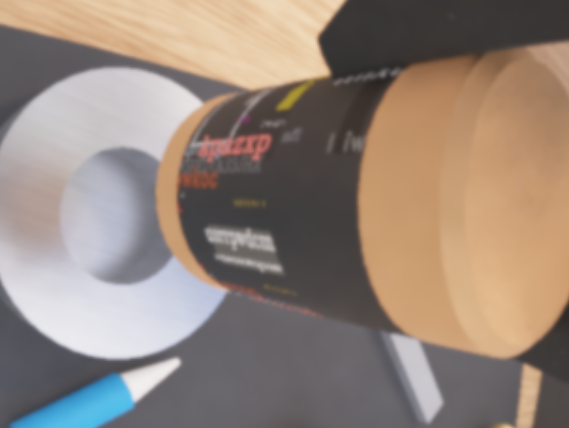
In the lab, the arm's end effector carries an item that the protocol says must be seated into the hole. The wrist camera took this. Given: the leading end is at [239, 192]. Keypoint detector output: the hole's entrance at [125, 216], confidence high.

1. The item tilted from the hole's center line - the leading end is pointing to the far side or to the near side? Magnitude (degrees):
far side, 1°

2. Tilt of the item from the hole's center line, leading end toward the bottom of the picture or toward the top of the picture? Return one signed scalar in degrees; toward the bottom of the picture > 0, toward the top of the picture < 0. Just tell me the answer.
-3

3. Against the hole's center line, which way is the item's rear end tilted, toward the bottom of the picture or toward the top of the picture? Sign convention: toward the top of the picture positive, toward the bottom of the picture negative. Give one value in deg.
-3

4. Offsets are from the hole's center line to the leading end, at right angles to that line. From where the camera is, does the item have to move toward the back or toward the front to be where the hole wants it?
back

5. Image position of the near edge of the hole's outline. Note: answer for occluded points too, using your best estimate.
[60, 218]

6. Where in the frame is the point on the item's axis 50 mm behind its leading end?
[432, 198]

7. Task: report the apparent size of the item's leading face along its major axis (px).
175 px

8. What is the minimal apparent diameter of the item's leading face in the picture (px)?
143 px

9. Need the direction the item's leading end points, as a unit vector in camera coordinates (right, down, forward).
[-0.65, -0.03, 0.76]

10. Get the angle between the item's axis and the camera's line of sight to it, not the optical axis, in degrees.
35°

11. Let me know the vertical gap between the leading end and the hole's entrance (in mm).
66 mm

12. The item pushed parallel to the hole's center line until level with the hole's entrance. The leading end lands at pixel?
[115, 200]

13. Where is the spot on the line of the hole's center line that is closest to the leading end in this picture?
[252, 215]

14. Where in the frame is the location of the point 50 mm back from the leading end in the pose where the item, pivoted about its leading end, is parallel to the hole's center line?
[435, 181]

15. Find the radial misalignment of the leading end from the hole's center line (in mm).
6 mm
